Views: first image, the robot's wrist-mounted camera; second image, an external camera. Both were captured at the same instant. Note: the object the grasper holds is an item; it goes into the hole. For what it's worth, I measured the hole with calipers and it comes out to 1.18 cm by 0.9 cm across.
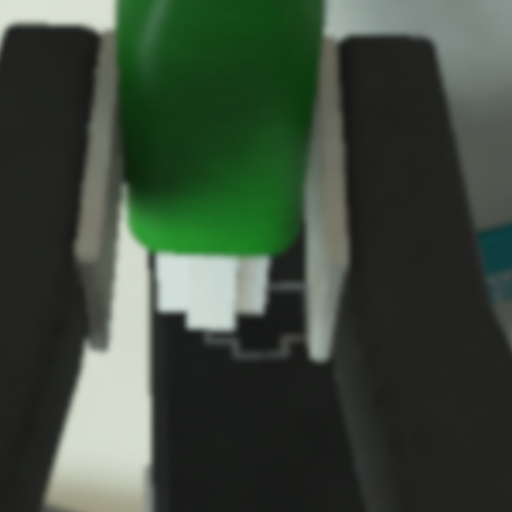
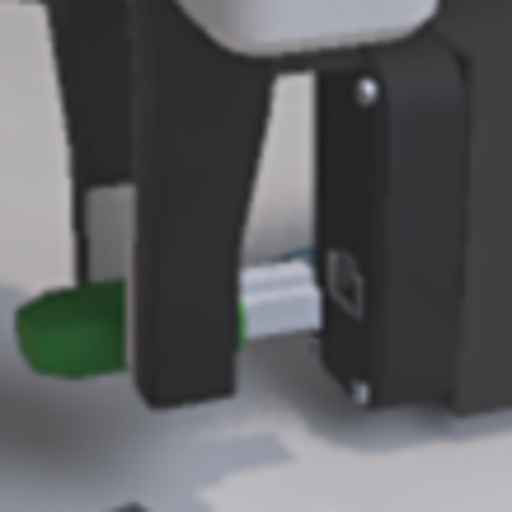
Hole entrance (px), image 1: [257, 313]
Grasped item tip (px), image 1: [211, 288]
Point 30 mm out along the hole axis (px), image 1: [270, 163]
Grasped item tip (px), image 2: [307, 293]
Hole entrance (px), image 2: [346, 285]
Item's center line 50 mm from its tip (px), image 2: [35, 339]
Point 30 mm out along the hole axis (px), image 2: [191, 311]
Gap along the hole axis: 1.03 cm
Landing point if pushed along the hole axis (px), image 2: [360, 285]
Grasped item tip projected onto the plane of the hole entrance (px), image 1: [210, 333]

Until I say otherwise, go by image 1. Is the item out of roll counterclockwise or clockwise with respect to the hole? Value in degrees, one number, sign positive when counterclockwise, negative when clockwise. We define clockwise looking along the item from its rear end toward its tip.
-4

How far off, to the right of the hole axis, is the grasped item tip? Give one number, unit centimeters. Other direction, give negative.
-0.56

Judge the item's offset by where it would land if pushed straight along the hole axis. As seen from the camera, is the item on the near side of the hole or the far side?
near
